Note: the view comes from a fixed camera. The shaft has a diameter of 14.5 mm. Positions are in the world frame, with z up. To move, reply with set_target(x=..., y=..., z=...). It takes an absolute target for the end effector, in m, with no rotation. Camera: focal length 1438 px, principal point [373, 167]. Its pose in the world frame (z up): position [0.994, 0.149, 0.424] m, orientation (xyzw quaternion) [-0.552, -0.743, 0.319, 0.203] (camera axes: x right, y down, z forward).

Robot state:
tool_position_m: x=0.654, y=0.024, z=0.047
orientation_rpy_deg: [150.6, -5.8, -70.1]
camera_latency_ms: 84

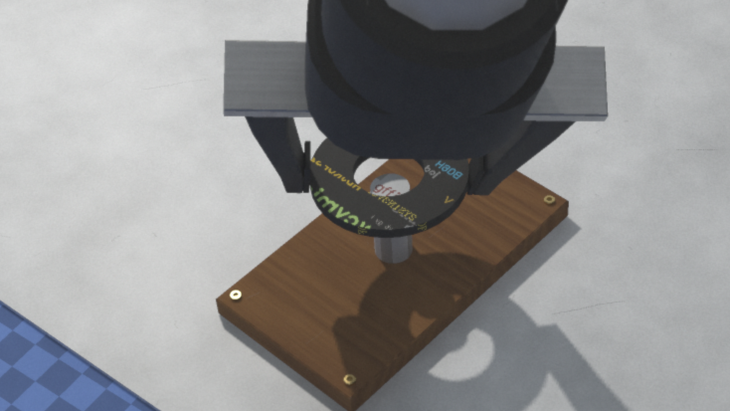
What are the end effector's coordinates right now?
x=0.654, y=0.024, z=0.047
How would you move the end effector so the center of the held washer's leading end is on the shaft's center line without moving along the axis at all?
set_target(x=0.653, y=0.024, z=0.047)
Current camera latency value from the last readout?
84 ms
